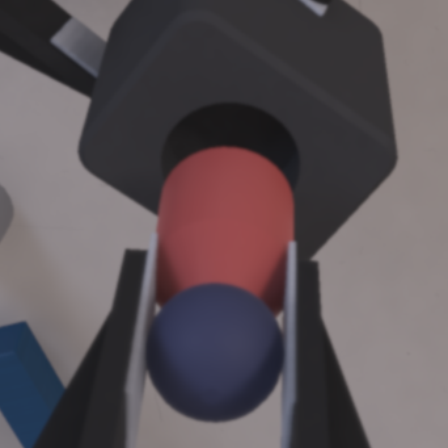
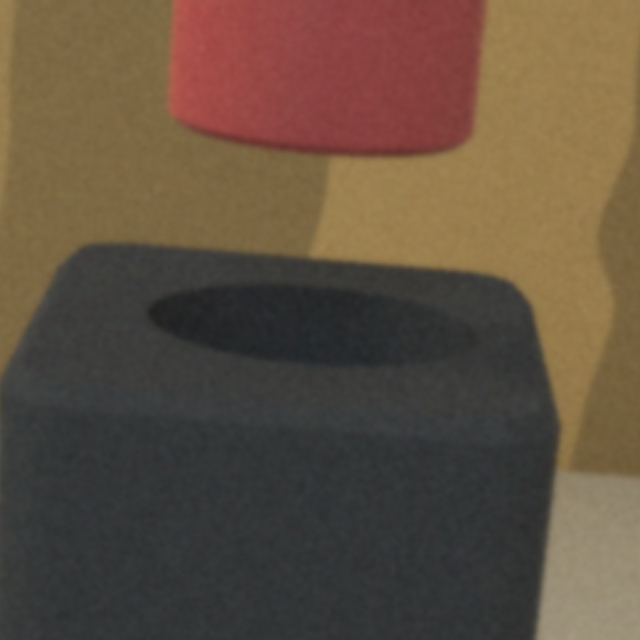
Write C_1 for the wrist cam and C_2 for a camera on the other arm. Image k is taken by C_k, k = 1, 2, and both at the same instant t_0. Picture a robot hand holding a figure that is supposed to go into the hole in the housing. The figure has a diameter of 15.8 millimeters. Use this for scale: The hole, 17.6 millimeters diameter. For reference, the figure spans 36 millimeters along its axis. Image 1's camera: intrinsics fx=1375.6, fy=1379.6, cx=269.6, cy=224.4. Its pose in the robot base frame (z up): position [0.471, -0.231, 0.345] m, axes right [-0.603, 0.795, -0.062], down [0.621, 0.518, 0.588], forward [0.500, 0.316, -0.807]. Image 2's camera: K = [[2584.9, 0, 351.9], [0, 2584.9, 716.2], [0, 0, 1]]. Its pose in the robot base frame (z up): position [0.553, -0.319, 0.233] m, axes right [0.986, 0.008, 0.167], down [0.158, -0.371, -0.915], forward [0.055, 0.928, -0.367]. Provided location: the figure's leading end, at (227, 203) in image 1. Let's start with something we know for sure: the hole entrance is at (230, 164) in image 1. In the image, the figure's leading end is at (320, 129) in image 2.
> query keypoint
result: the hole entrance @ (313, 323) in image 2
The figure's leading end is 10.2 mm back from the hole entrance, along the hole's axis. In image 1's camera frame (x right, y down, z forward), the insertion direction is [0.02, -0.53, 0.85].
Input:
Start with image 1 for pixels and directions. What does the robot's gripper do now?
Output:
It's lined up and straight, so slide it straight in.
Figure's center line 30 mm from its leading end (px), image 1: (214, 357)
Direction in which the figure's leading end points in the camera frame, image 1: [0.02, -0.53, 0.85]
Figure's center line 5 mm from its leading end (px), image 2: (328, 30)
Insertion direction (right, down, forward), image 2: [-0.08, 0.92, 0.38]
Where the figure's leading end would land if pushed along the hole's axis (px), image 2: (305, 324)
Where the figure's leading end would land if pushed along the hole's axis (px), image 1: (230, 161)
